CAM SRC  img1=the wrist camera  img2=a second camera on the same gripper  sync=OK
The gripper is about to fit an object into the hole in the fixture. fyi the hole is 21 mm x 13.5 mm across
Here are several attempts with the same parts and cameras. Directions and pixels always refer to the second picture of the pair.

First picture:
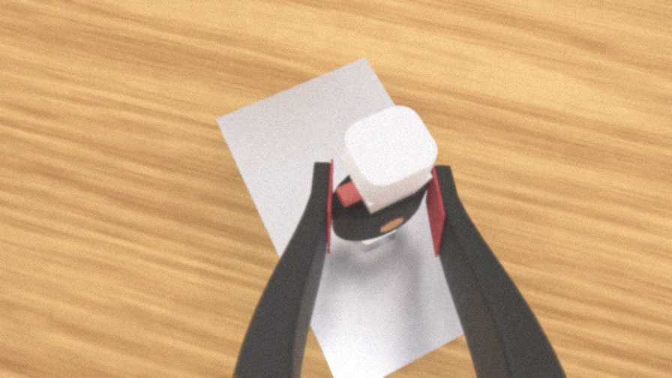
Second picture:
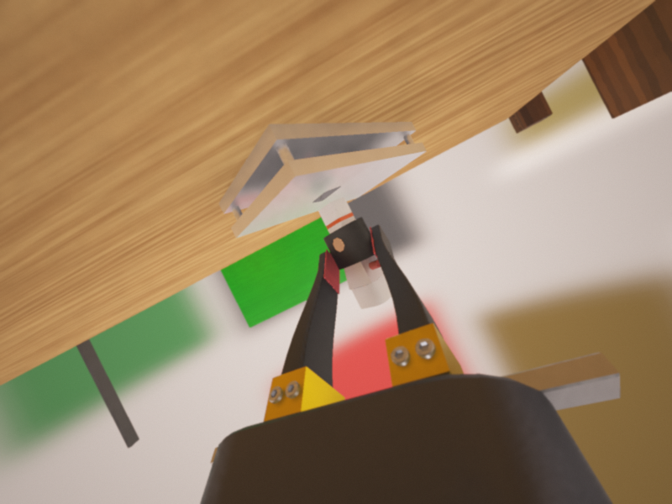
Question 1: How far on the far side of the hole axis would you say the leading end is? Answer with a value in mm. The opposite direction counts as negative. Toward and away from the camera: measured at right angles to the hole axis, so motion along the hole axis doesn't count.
-0.3

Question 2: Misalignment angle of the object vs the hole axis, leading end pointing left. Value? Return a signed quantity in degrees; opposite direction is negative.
0
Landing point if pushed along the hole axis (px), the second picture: (325, 195)
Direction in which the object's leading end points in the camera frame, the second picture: [-0.45, -0.89, 0.00]

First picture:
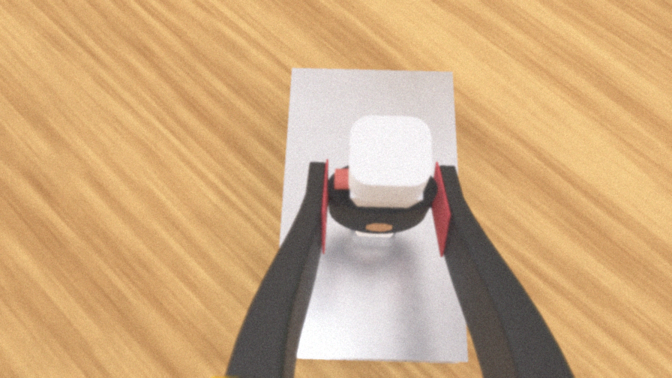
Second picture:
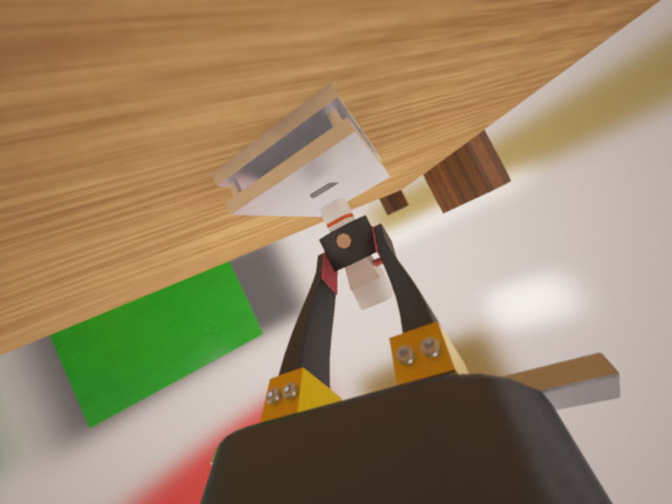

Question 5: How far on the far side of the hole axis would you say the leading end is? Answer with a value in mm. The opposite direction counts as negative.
-0.4

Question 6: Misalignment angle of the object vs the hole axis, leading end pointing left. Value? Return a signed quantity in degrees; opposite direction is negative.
0
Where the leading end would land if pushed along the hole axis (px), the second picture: (322, 189)
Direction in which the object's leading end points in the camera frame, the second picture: [-0.44, -0.90, 0.04]
